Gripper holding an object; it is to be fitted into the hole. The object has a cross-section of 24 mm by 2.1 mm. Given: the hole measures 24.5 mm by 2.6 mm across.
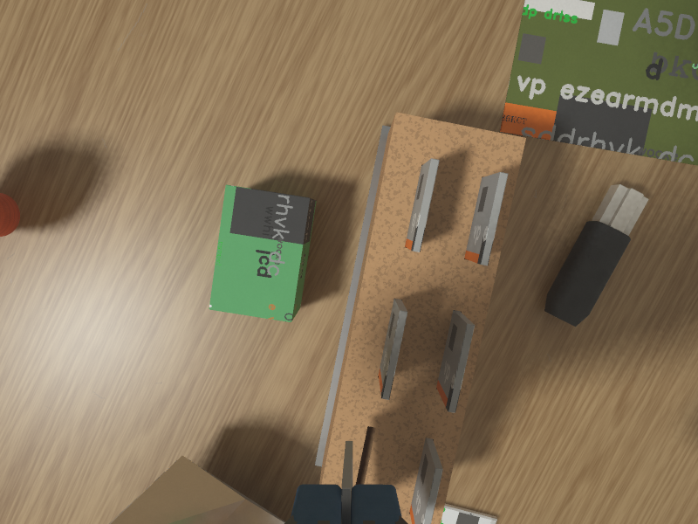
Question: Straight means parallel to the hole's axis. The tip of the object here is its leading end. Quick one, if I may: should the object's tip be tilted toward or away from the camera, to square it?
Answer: Toward

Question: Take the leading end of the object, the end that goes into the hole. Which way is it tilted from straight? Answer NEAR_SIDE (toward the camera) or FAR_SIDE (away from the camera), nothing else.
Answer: FAR_SIDE

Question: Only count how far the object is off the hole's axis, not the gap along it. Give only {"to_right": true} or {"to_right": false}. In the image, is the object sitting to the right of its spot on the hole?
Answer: {"to_right": false}

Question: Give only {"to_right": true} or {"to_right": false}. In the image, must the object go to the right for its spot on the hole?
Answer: {"to_right": true}

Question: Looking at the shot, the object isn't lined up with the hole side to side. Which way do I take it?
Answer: Right

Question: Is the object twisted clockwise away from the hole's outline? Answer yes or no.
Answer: No

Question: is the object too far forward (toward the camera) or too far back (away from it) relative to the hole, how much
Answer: too far forward, 0.8 mm

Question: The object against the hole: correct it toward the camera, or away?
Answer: away
